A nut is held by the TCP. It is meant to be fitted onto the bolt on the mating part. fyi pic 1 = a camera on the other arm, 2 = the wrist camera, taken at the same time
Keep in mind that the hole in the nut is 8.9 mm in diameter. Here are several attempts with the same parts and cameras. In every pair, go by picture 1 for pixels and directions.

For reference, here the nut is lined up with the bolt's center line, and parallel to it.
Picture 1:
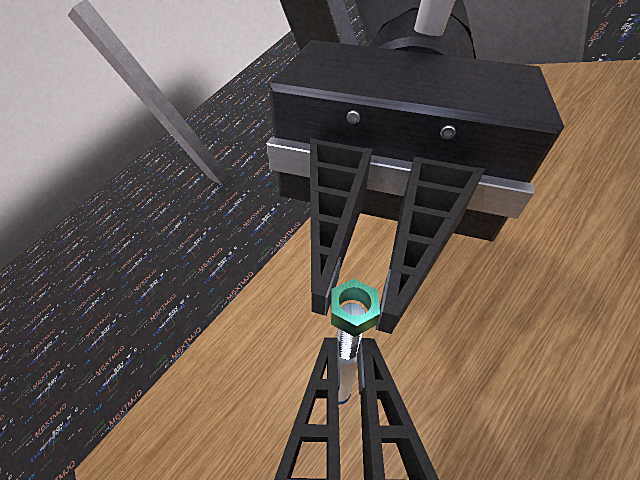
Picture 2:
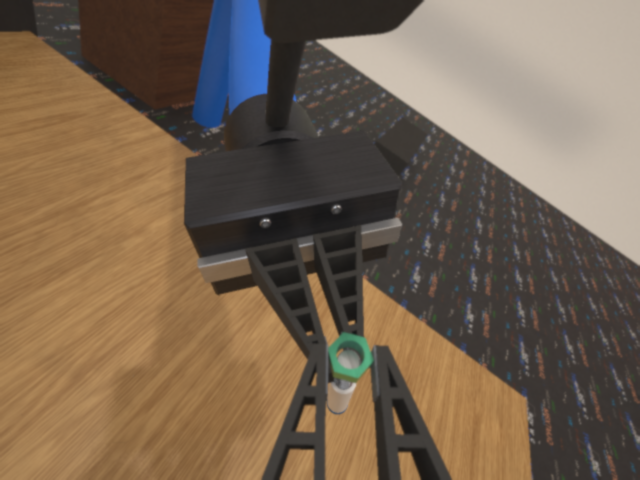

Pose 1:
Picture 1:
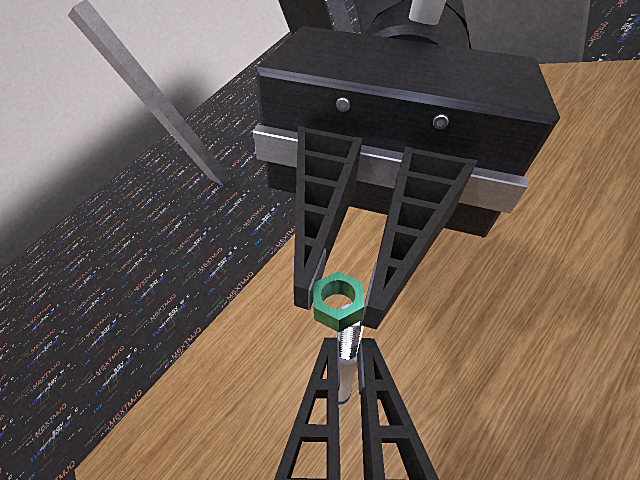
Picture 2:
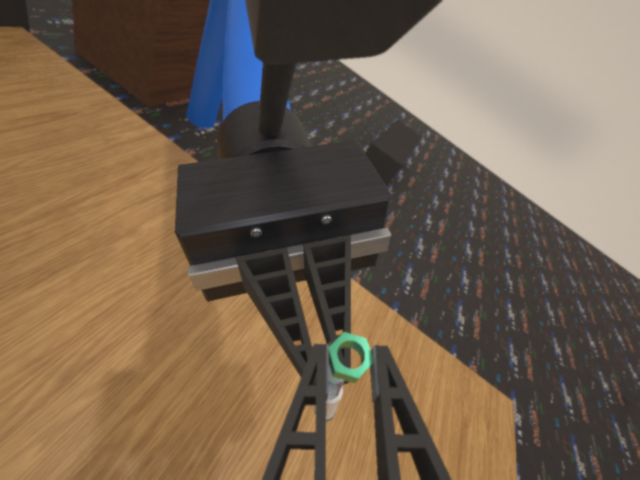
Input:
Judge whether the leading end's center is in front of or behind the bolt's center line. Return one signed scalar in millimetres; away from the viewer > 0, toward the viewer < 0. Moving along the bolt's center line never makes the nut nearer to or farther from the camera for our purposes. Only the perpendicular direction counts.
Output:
-2.0

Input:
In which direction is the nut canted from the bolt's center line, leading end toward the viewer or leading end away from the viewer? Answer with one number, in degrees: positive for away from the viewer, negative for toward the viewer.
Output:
0
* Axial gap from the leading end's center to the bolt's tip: 5.4 mm

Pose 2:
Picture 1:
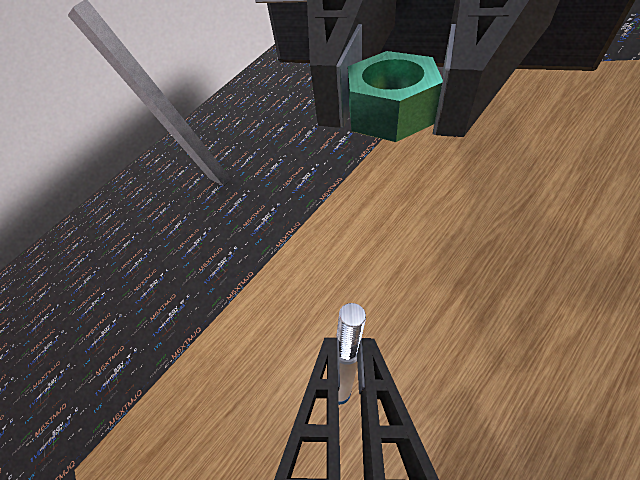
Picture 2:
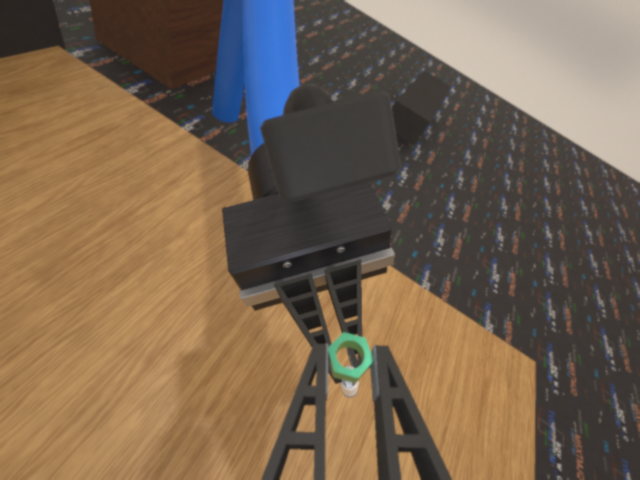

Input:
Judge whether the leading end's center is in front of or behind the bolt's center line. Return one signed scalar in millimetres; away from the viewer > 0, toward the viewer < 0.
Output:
3.8

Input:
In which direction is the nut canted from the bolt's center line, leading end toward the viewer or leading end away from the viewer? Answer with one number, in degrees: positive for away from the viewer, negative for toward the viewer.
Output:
6
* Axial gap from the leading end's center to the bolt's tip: 58.1 mm

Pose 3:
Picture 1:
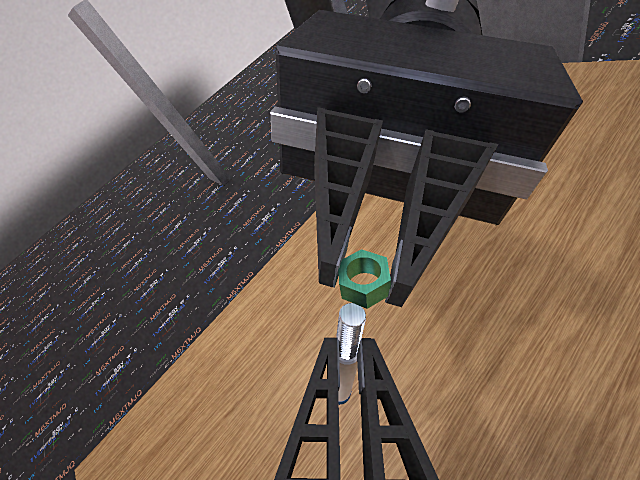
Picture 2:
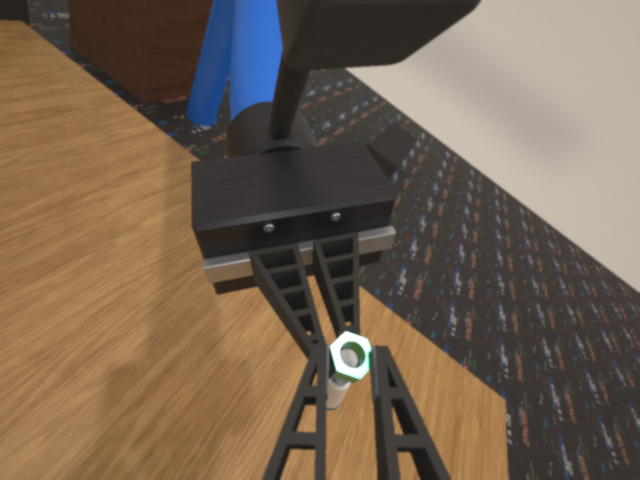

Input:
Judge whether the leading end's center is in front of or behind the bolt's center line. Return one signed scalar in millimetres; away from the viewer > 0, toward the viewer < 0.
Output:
3.5

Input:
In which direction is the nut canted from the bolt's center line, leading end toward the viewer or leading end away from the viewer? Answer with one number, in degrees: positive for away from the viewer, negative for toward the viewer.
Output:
0
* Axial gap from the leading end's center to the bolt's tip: 10.0 mm

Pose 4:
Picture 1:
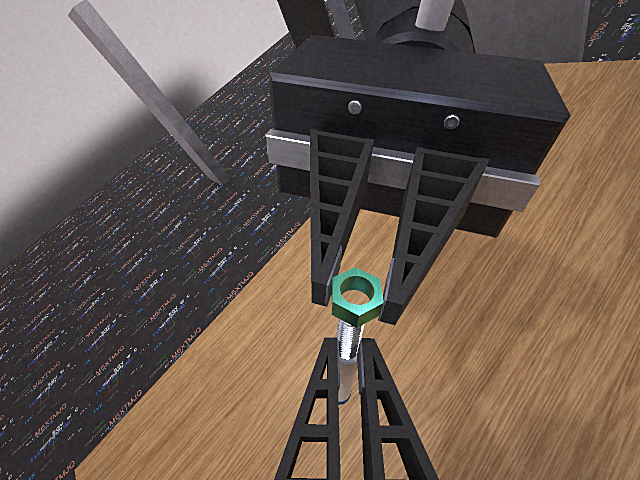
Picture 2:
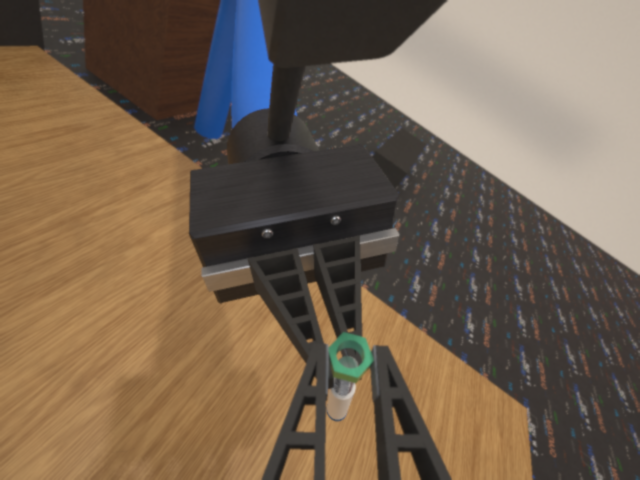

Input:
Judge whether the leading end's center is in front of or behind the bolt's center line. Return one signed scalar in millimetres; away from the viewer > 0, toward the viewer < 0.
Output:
-0.1

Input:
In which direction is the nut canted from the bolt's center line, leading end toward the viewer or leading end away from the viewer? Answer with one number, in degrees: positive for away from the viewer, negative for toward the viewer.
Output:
0
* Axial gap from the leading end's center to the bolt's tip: 5.9 mm
